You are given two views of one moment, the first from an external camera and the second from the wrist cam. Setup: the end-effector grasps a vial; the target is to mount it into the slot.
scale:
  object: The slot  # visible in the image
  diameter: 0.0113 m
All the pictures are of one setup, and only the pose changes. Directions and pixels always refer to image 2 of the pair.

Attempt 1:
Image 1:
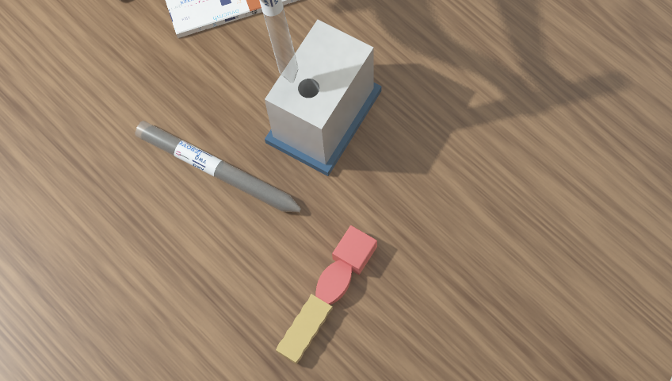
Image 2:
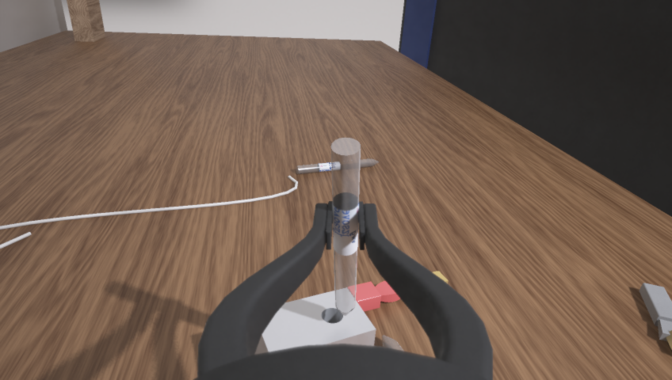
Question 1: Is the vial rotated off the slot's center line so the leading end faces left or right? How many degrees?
2.7° right
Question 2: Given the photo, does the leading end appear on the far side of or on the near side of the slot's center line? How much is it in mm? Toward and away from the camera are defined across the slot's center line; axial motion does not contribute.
5 mm to the near side
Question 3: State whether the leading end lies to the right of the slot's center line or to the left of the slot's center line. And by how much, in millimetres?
7 mm right
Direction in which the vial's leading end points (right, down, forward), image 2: [0.01, 0.74, 0.68]

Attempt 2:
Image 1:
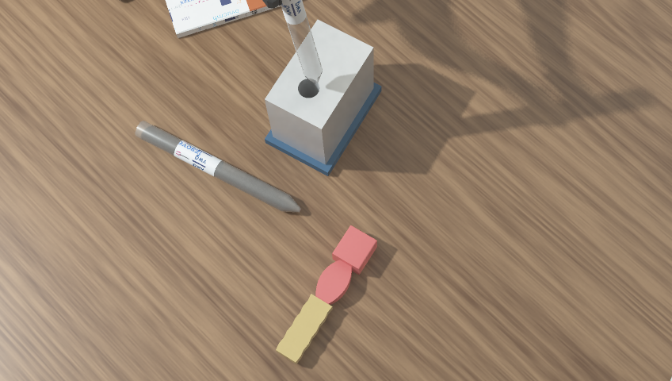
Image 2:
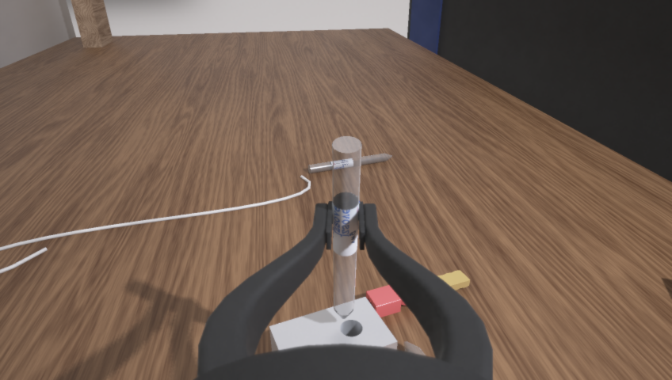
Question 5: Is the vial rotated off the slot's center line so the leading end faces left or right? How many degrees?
0.7° left
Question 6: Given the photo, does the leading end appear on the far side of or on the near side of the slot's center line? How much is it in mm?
2 mm to the far side
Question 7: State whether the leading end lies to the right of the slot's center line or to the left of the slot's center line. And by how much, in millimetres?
4 mm left
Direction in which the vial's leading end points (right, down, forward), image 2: [0.00, 0.75, 0.66]

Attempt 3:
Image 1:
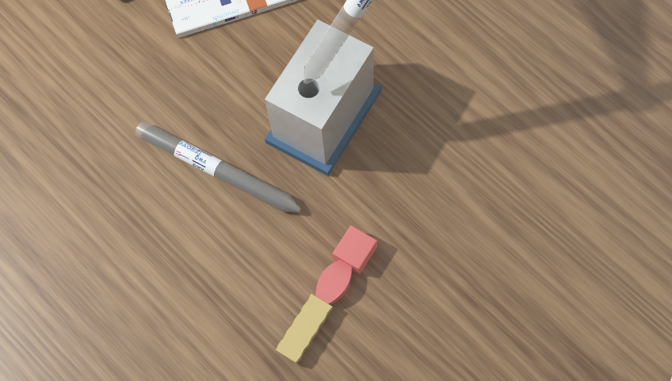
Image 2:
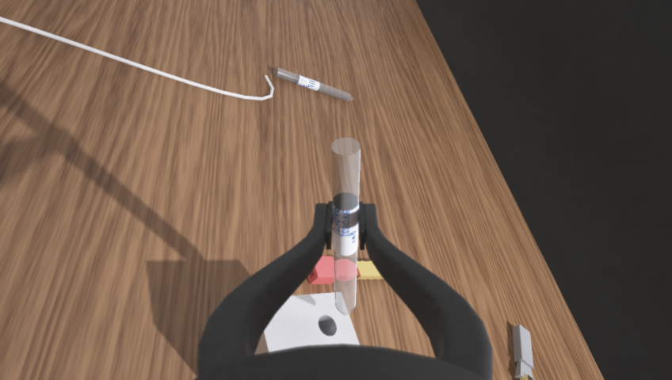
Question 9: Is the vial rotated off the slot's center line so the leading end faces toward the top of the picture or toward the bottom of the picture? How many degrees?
25.2° down
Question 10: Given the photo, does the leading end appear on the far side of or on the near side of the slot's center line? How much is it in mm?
3 mm to the far side
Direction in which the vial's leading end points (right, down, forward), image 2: [0.01, 0.74, 0.68]

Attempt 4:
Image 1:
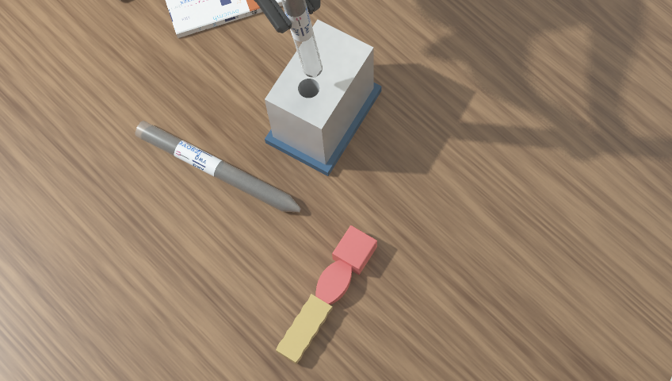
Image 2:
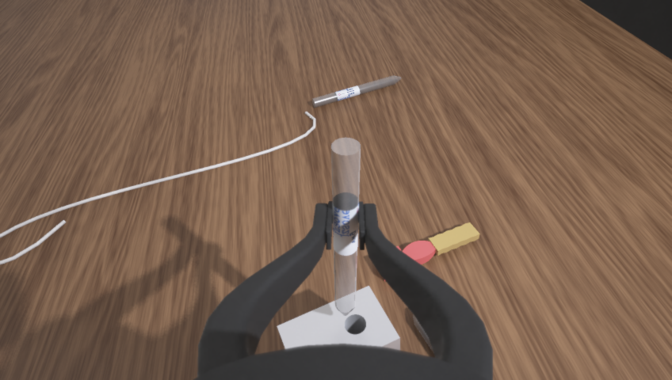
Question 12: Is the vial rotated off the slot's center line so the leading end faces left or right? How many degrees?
5.3° left
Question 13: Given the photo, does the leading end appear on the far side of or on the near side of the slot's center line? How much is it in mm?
1 mm to the far side
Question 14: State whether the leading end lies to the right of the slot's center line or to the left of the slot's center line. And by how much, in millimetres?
4 mm left
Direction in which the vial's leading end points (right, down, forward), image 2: [0.01, 0.74, 0.68]

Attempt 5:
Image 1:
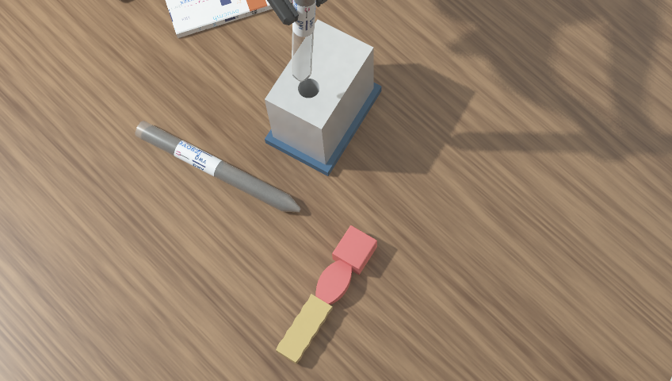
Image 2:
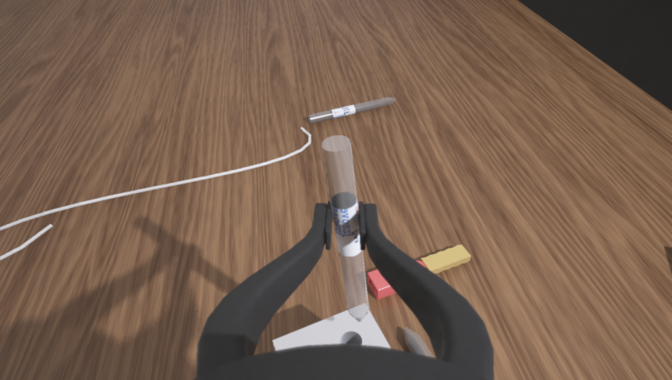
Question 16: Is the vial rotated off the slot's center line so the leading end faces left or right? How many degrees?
4.3° right
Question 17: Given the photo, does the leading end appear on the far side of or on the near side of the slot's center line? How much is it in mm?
2 mm to the far side
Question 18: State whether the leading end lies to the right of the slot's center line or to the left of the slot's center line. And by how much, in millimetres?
5 mm right
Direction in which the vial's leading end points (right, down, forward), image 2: [0.11, 0.77, 0.63]

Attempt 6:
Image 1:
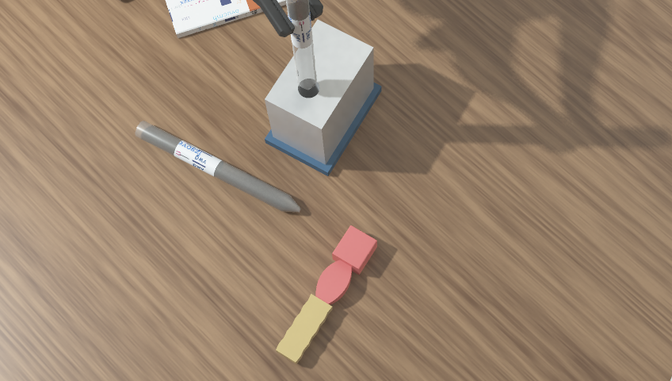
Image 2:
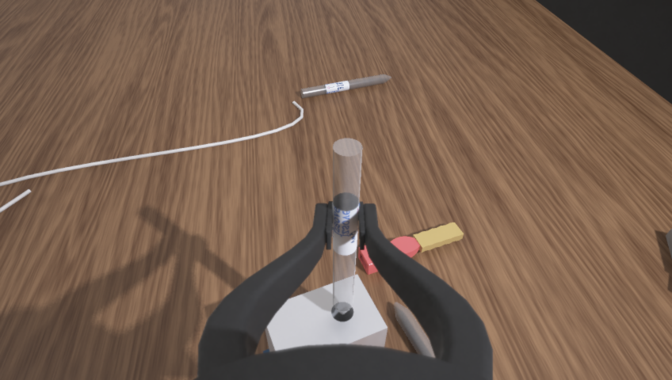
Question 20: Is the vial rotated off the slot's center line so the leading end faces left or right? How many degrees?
0.1° right
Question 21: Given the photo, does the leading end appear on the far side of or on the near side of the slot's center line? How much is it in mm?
0 mm
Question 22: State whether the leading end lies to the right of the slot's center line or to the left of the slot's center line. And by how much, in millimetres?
0 mm
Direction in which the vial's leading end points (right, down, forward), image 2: [0.00, 0.73, 0.69]
